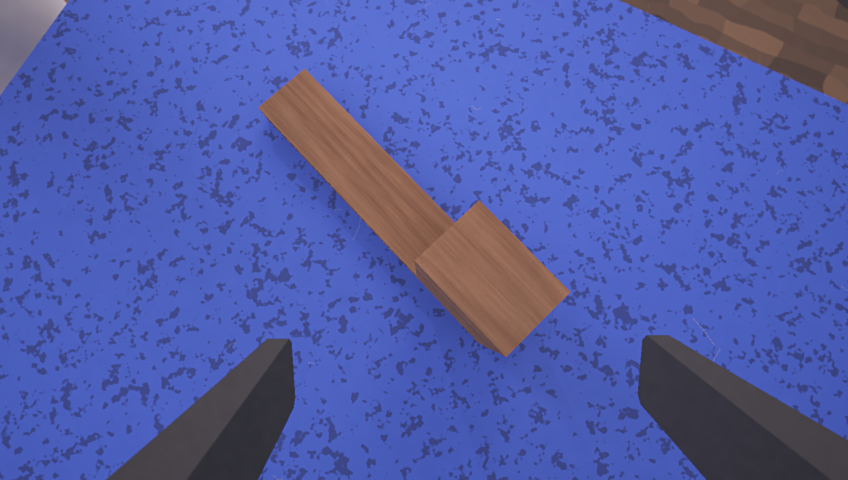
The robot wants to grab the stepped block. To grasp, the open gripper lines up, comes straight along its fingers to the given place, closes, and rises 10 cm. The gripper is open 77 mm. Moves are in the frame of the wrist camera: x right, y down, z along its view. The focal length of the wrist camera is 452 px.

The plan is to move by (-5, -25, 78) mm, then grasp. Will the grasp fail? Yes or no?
Yes

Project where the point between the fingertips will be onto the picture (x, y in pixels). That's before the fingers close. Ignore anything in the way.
(436, 248)

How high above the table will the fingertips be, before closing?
45 mm
